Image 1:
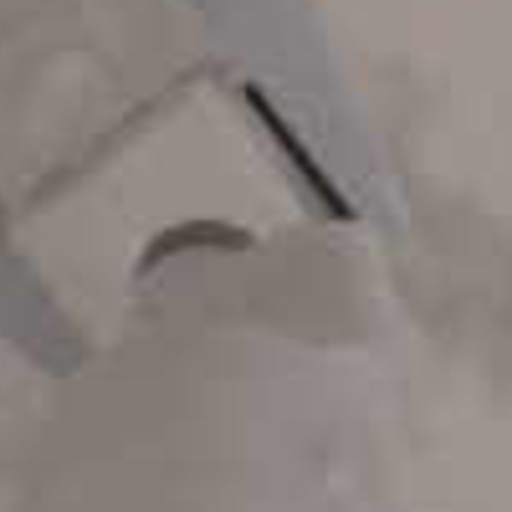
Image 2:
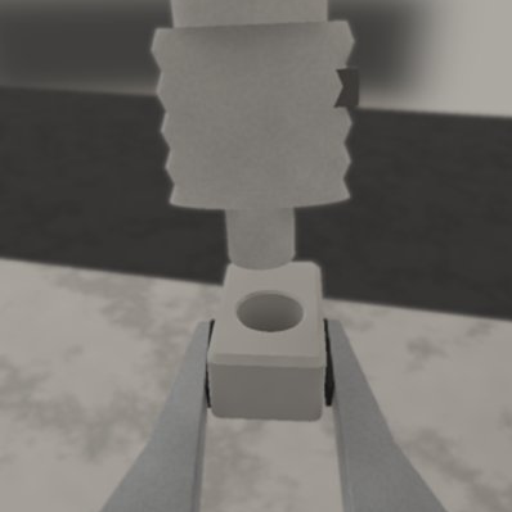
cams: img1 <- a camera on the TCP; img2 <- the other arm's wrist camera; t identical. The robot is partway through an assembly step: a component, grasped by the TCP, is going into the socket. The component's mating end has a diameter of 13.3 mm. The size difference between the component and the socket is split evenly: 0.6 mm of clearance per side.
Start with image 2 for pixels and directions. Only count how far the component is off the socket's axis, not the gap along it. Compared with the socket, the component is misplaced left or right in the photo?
Left
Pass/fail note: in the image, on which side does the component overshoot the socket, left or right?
Left
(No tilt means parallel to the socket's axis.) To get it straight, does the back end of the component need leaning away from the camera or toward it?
Toward the camera
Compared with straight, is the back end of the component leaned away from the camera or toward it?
Away from the camera
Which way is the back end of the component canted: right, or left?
It's canted left.
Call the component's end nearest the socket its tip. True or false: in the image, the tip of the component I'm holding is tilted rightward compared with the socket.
True
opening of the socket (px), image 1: (206, 302)
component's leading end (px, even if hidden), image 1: (204, 322)
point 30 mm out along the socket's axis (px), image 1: (168, 389)
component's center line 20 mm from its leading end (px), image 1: (204, 397)
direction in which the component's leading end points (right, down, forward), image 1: [0.00, -0.41, 0.91]
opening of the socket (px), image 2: (270, 309)
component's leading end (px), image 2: (261, 256)
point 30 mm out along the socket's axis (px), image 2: (270, 177)
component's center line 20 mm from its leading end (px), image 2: (257, 157)
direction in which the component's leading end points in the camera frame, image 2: [0.04, 0.90, 0.43]
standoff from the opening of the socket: 13 mm
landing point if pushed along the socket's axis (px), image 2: (262, 310)
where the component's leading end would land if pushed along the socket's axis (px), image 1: (219, 287)
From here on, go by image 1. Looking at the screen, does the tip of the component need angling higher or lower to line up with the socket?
Lower
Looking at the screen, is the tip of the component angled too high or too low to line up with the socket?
Too high
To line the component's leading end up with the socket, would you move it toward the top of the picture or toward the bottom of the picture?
down
